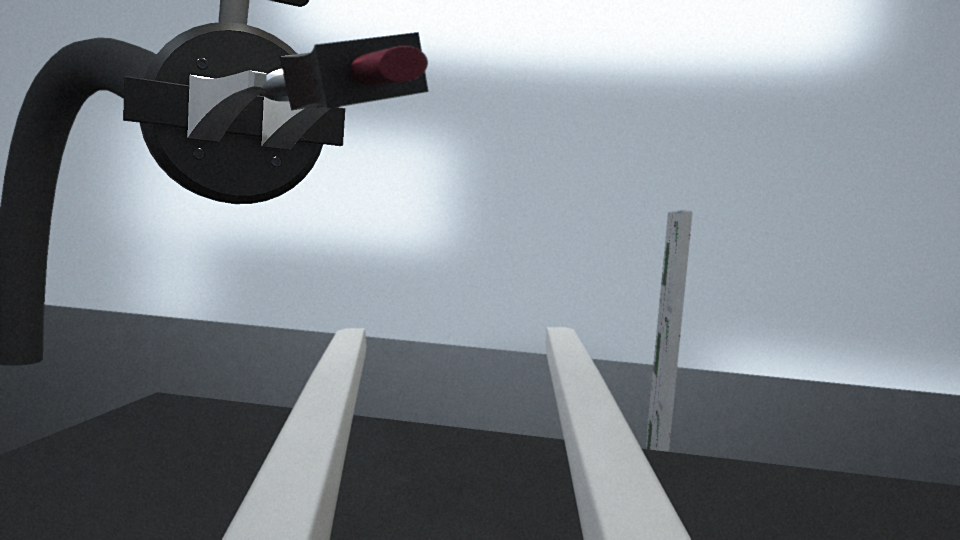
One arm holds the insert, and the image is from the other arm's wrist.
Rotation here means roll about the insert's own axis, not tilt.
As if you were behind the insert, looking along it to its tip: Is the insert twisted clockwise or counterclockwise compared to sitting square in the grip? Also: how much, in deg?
17° clockwise
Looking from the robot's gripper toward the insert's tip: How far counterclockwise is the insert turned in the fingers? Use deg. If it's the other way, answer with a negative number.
-17
